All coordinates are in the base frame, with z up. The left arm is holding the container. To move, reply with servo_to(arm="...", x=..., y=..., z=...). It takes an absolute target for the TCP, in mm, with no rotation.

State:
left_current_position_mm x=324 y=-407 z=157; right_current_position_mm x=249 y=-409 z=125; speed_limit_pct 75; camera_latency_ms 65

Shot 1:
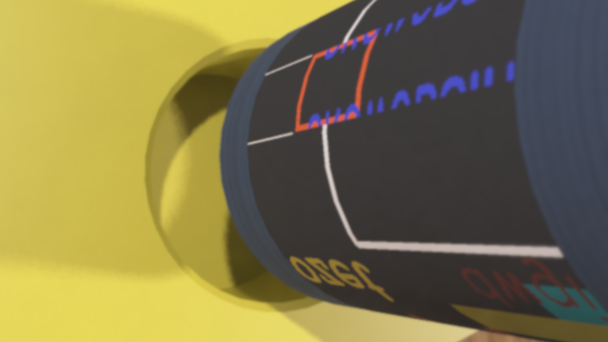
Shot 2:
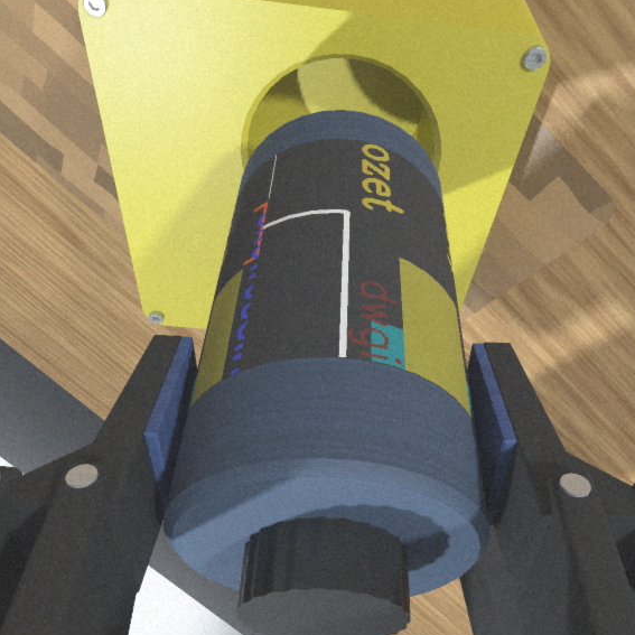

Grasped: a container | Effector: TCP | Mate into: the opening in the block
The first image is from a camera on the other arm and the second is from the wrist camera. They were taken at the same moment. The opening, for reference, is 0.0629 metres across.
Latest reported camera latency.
65 ms
